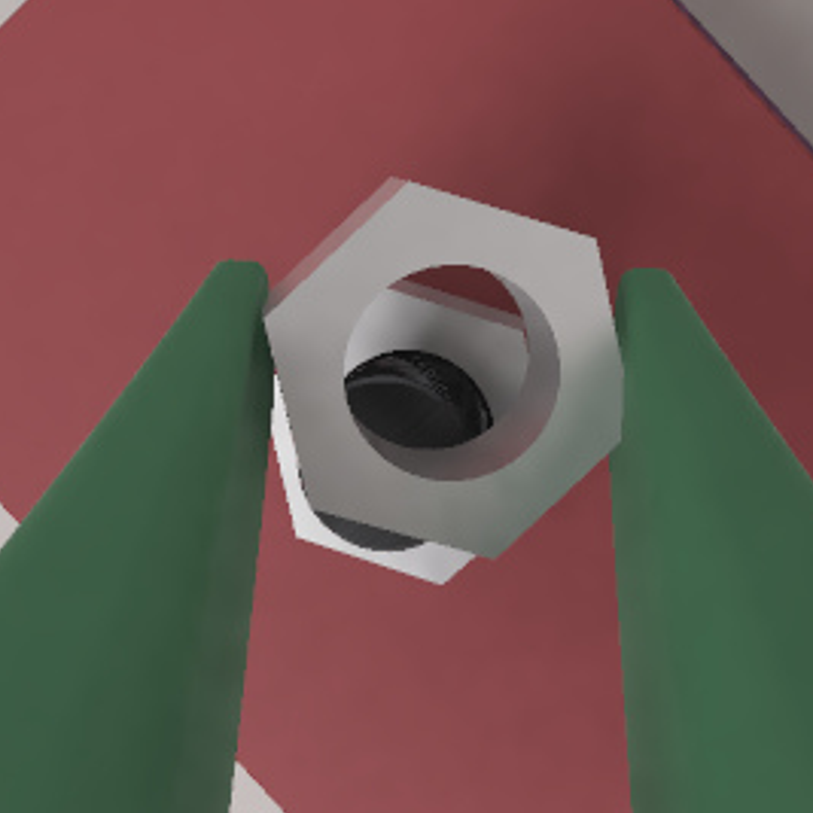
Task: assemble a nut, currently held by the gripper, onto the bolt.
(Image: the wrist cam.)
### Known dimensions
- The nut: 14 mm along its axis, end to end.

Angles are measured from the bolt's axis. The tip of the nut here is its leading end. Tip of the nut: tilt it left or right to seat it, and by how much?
Right by 13°
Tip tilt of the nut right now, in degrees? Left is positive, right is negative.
+13°
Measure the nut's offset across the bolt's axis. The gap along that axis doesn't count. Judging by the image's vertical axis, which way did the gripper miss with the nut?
Up
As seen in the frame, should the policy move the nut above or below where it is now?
Below
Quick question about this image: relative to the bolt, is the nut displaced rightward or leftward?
It's displaced rightward.
